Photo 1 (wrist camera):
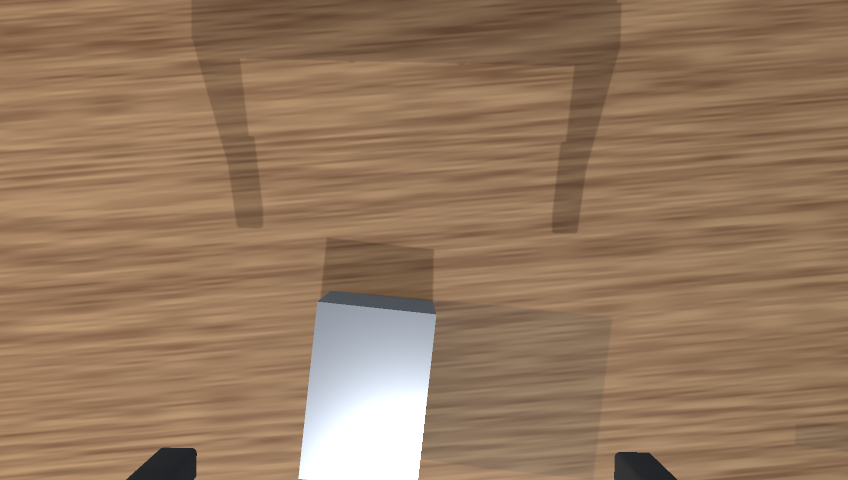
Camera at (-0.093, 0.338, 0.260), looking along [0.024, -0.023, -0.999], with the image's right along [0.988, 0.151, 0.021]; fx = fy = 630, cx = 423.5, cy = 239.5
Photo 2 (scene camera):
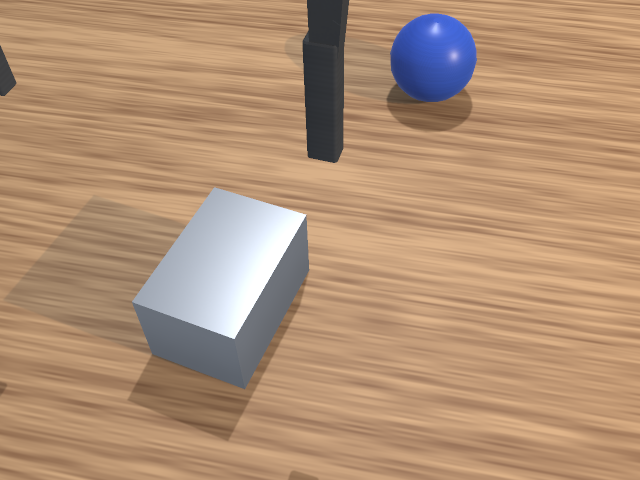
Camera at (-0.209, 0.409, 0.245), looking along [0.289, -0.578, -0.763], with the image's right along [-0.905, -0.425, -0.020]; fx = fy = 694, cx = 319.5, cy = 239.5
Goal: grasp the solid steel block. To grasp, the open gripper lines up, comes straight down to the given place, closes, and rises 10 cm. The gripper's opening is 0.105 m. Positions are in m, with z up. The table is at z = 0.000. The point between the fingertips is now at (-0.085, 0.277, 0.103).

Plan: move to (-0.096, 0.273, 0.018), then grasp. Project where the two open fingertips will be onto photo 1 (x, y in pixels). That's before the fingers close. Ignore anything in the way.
(243, 386) and (515, 389)

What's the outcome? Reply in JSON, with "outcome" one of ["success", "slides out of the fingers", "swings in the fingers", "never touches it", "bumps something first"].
{"outcome": "success"}
